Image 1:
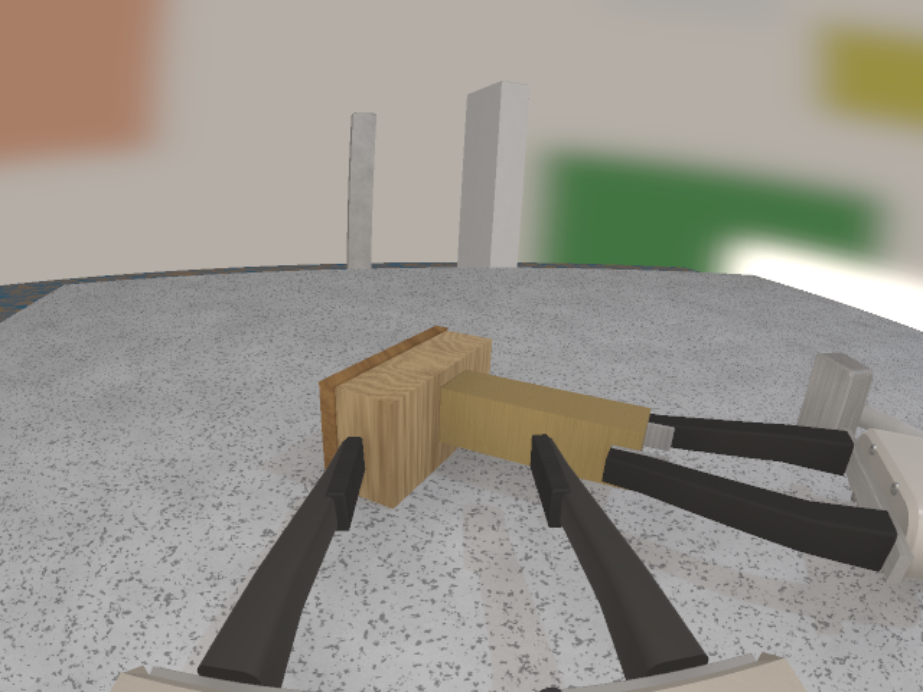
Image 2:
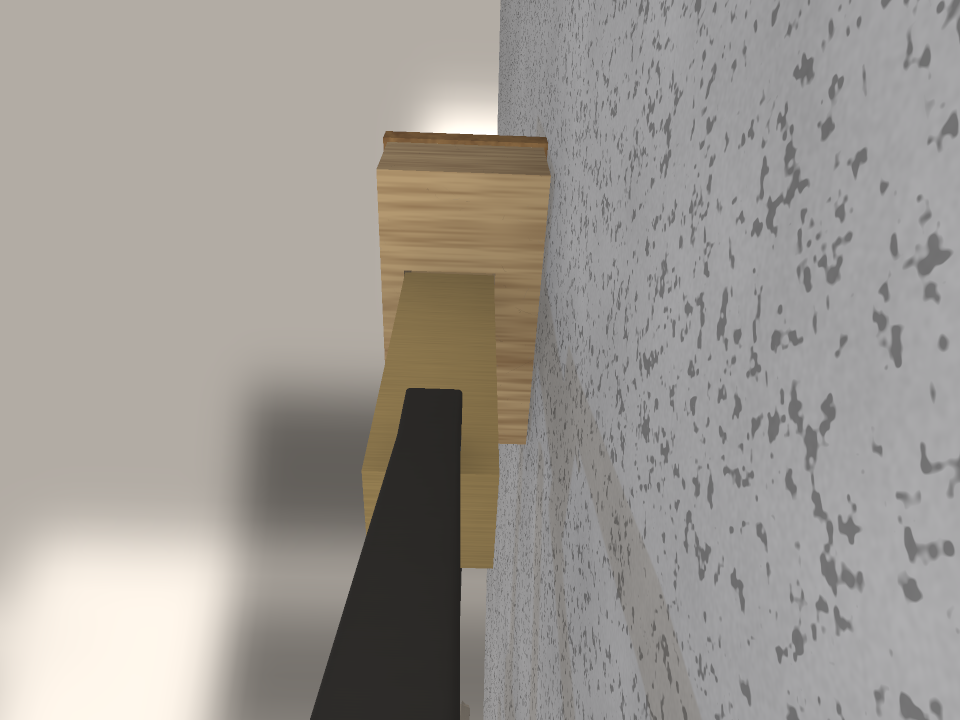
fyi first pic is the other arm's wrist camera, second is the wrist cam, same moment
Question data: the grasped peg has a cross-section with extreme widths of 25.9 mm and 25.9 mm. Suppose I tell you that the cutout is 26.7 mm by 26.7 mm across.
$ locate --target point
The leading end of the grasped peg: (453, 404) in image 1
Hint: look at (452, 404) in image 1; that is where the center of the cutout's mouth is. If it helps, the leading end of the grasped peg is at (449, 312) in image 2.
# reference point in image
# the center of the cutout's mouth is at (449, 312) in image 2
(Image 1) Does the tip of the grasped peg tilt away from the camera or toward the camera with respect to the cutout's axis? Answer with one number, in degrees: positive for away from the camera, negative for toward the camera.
0
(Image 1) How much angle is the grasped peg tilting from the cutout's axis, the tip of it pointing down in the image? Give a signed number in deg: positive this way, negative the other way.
0
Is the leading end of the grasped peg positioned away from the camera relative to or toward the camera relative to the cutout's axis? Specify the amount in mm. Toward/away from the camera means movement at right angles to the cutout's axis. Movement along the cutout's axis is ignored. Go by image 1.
0 mm
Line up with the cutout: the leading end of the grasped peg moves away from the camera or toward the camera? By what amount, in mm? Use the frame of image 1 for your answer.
0 mm
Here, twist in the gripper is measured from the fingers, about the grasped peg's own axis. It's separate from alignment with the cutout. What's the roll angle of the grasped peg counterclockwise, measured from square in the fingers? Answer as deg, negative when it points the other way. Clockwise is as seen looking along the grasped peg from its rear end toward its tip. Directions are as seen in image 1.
0
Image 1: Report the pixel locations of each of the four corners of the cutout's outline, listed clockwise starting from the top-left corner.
(440, 387), (466, 368), (463, 419), (437, 442)
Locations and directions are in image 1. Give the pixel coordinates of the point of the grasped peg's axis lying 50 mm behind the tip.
(559, 430)
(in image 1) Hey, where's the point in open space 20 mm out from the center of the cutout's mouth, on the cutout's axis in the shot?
(493, 414)
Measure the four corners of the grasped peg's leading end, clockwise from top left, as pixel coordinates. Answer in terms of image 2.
(405, 272), (493, 275), (490, 350), (406, 348)
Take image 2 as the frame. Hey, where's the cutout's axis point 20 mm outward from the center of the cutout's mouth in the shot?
(446, 347)
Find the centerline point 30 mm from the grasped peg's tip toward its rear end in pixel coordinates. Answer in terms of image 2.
(444, 367)
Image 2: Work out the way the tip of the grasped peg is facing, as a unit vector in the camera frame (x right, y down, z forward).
[0.00, -0.54, 0.84]
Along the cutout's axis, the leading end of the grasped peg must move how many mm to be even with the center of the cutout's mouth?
0 mm
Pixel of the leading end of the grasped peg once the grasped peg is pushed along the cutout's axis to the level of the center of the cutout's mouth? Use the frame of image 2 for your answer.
(449, 312)
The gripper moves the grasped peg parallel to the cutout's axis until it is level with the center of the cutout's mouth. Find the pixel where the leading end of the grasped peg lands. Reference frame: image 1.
(452, 404)
